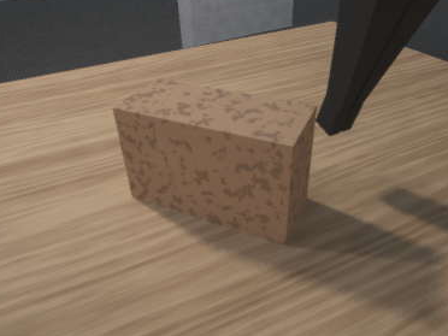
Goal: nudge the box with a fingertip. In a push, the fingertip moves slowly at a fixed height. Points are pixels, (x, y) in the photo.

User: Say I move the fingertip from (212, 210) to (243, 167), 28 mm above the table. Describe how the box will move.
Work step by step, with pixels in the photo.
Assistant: In the photo, it goes mostly up.
The center of mass is at (215, 155).
The push's line passes right of the center of mass.
Pushing up, right of the center of mass, turns it counterclockwise.
Answer: It slides, and turns counterclockwise by about 20° (seen from above).
